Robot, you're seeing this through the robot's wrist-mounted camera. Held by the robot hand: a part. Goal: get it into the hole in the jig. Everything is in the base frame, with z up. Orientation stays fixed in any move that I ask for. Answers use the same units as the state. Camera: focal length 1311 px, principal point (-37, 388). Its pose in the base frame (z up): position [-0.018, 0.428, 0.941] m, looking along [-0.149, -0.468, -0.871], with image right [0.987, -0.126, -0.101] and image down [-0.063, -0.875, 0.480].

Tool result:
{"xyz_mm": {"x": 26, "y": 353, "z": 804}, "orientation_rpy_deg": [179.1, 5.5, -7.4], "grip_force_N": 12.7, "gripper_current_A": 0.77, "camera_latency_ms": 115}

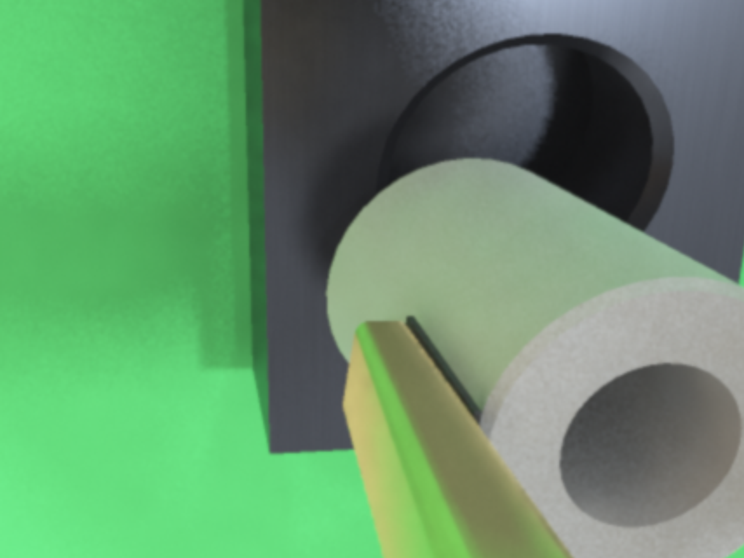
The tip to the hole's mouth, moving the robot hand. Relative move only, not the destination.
{"x": 11, "y": 10, "z": -12}
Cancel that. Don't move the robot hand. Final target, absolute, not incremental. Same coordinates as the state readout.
{"x": 26, "y": 353, "z": 804}
